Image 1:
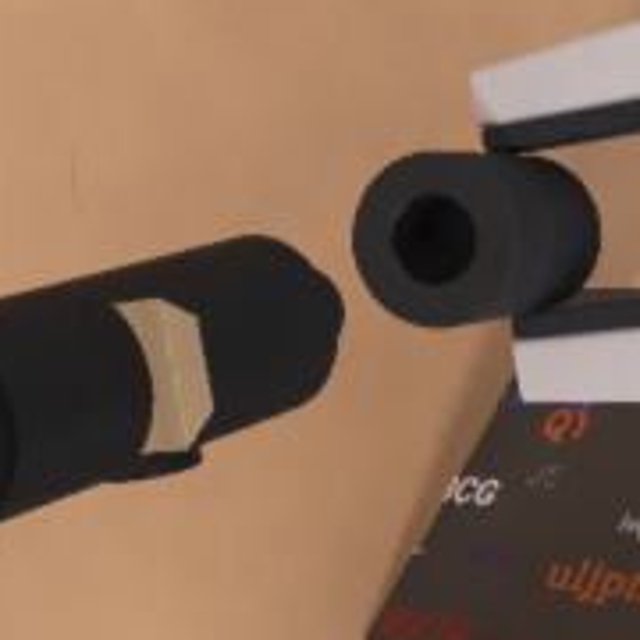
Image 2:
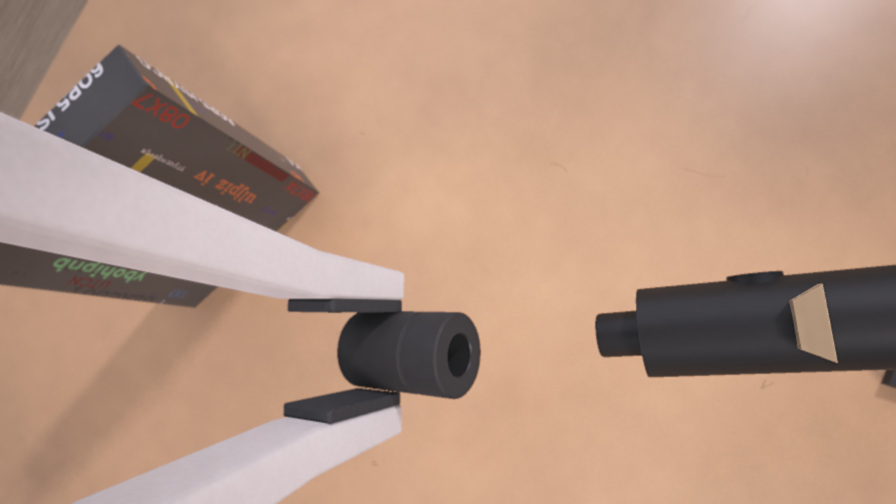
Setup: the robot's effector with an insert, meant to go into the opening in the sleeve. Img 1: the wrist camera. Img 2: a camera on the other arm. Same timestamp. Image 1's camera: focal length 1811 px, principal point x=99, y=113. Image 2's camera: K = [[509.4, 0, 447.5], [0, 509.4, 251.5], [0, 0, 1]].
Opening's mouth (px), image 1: x=432, y=239
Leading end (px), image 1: x=307, y=309
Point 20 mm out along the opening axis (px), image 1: x=331, y=246
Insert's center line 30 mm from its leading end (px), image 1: x=42, y=393
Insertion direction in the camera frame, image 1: [0.53, 0.03, 0.84]
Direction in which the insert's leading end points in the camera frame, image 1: [0.62, -0.09, 0.78]
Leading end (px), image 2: x=599, y=335
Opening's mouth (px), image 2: x=460, y=355
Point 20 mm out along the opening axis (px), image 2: x=568, y=363
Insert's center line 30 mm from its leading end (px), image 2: x=843, y=319
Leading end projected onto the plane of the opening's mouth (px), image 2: x=461, y=329
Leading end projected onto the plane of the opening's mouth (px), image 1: x=435, y=291
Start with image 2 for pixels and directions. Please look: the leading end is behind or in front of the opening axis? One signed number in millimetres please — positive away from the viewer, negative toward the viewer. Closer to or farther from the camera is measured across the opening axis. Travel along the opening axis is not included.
0.0
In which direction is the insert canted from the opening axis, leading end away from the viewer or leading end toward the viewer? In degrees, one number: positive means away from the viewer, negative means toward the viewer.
-7
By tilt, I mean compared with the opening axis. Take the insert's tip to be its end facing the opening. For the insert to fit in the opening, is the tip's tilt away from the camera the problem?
No
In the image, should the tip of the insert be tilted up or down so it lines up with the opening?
up
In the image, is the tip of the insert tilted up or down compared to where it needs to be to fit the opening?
down
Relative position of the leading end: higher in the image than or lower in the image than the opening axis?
Higher
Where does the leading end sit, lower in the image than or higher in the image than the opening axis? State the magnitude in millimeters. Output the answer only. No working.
Higher, 4.4 mm
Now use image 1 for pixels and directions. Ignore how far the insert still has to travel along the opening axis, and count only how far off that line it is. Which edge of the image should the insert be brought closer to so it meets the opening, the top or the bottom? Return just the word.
top
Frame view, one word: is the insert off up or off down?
down
